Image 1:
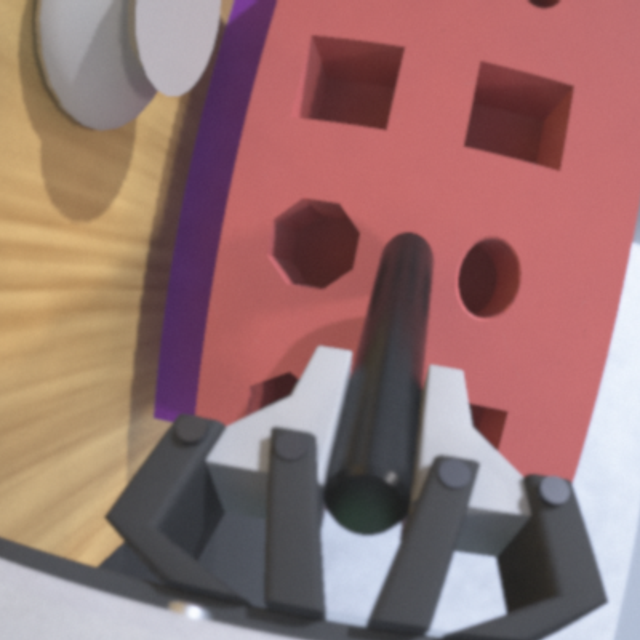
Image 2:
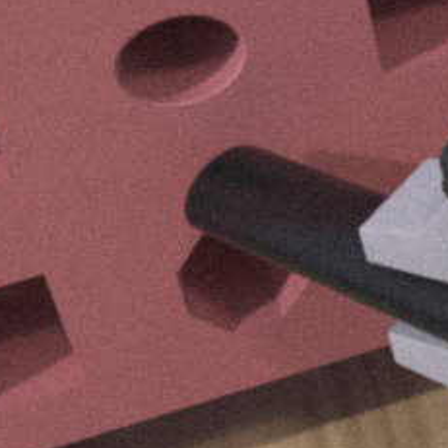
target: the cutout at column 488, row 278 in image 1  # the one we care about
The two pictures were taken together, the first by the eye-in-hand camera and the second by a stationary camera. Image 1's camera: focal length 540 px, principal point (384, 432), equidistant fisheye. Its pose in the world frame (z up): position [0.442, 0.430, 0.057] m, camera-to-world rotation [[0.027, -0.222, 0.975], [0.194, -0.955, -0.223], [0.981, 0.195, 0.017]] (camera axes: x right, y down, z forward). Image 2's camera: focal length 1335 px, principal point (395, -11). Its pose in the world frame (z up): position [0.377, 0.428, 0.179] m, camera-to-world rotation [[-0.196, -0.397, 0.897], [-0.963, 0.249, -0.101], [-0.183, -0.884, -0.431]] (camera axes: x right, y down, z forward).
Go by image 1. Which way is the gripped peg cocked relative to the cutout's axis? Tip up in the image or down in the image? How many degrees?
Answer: 33.7° up
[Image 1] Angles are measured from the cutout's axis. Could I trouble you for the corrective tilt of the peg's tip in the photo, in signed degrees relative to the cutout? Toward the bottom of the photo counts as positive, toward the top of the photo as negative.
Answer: +33.7°
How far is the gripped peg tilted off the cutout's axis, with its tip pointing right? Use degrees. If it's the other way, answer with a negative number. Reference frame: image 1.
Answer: 5.3
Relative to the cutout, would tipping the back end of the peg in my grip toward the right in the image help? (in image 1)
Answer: Yes
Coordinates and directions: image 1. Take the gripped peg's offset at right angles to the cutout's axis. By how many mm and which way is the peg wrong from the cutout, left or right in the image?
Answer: 21.1 mm left
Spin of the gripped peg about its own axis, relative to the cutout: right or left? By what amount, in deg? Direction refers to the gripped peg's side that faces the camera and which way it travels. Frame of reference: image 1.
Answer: 1.6° left
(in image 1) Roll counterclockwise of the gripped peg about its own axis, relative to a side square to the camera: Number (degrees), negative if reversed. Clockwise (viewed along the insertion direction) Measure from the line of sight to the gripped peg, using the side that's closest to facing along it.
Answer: 0.0
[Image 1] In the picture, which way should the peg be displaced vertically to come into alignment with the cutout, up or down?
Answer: Down
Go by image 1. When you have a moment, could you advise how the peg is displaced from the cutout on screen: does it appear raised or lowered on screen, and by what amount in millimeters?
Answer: Raised, 2.8 mm
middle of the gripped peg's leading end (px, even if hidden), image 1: (406, 264)
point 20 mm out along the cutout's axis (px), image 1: (503, 275)
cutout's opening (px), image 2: (180, 61)
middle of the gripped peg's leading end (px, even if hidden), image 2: (223, 185)
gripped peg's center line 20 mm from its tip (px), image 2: (302, 218)
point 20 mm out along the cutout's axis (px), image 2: (191, 117)
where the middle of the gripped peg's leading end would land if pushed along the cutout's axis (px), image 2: (218, 163)
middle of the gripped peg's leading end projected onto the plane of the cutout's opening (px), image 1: (406, 265)
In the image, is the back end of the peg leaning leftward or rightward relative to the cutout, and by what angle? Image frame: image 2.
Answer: Rightward, 34.0°
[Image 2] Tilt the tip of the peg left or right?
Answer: Right
